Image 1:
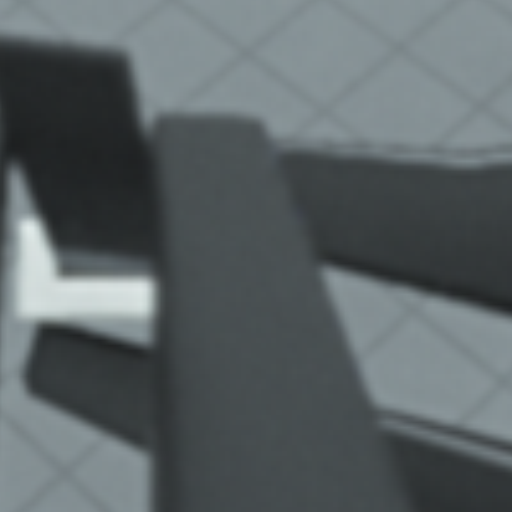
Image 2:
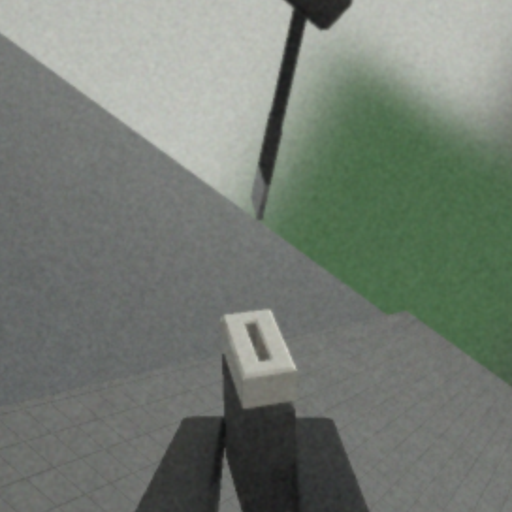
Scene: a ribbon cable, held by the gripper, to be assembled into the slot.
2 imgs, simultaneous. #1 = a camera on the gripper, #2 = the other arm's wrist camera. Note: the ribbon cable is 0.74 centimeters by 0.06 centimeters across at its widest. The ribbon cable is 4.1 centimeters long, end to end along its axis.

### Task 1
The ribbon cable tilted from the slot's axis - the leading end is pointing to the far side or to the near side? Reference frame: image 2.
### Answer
near side

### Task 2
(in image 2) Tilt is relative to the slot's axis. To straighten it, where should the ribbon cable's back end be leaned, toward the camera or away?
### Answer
It should be leaned toward the camera.

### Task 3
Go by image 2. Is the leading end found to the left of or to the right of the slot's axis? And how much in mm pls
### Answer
0.0 mm

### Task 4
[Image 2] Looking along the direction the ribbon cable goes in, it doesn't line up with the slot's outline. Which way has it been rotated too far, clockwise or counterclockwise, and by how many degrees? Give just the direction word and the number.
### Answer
clockwise 8

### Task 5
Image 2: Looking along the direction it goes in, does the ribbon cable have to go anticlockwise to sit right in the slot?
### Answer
Yes

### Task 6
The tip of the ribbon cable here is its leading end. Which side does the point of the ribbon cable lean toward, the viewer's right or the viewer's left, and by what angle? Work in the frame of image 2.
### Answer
The viewer's left, 12°

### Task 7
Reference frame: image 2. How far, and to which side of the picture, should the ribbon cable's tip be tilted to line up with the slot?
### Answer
12° to the right

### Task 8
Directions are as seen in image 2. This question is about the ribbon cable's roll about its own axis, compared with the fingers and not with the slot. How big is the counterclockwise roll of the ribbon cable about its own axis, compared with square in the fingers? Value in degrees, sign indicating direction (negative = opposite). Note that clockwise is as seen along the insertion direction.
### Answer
-9
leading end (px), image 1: [114, 268]
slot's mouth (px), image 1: [115, 271]
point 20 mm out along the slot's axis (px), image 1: [116, 268]
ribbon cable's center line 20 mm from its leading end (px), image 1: [86, 176]
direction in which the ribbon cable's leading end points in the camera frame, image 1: [-0.01, 0.40, 0.91]
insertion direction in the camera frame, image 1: [-0.10, 0.18, 0.98]
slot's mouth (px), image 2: [257, 339]
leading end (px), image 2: [256, 208]
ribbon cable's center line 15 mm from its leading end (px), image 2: [286, 73]
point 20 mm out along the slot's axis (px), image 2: [256, 192]
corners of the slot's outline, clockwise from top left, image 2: [244, 322], [255, 320], [270, 358], [258, 360]
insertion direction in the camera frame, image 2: [-0.06, 0.82, 0.57]
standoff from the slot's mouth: 18.1 mm
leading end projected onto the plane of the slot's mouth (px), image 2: [257, 339]
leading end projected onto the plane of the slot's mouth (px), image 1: [114, 270]
